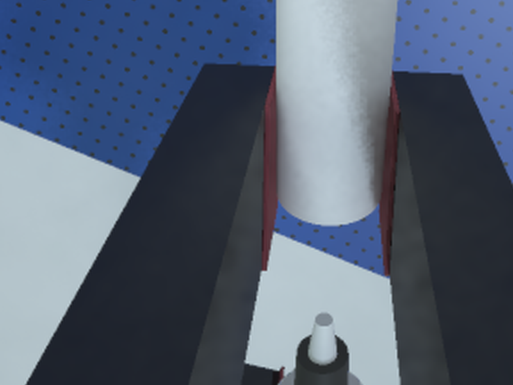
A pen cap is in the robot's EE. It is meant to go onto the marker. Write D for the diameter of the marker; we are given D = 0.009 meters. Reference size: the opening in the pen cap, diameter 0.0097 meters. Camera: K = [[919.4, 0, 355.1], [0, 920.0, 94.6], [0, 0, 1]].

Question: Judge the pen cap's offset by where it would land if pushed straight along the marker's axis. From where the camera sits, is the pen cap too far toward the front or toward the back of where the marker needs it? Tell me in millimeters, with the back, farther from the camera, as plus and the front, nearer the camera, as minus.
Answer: -3 mm
